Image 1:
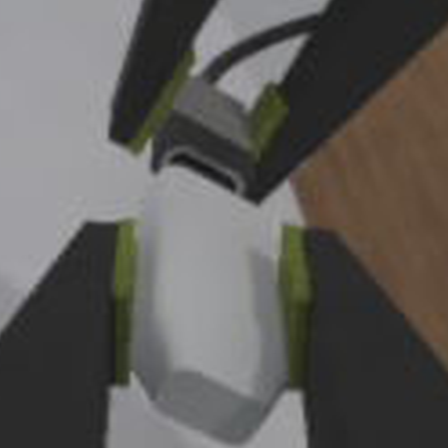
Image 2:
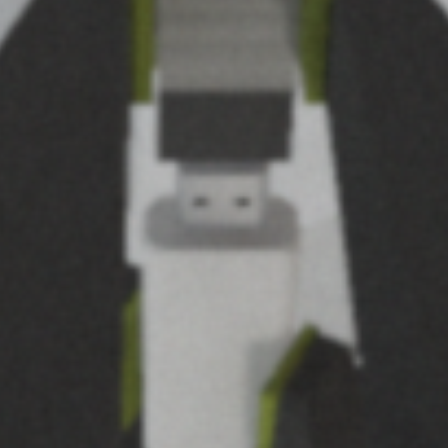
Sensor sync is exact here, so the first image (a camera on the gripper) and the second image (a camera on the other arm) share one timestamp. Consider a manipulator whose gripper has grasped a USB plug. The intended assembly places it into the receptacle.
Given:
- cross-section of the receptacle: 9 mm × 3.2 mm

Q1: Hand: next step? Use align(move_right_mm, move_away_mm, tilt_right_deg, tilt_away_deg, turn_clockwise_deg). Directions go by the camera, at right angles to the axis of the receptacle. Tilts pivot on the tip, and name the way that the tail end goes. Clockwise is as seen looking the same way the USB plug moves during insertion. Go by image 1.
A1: align(0.0, -0.2, 0, 0, 0)
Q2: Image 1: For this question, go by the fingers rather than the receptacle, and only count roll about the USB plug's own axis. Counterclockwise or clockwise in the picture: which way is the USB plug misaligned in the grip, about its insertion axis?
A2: clockwise
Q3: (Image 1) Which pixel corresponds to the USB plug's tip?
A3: (203, 186)
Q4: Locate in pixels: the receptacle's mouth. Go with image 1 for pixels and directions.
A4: (202, 176)
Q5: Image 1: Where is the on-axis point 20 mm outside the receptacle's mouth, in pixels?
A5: (205, 258)
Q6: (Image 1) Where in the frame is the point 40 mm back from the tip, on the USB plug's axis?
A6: (209, 383)
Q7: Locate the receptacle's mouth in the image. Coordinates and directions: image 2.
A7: (222, 144)
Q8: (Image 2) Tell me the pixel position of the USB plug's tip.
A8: (223, 163)
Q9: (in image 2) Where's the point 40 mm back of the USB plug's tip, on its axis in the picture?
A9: (213, 447)
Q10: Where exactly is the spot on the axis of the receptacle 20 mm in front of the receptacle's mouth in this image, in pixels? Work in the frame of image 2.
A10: (217, 303)
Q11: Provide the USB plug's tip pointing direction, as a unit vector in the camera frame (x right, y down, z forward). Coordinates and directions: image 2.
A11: [0.00, -0.85, -0.53]
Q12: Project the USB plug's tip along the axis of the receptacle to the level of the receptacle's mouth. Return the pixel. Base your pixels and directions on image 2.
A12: (223, 142)
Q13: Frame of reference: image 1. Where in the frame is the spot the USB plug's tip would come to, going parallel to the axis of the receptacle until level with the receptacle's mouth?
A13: (202, 177)
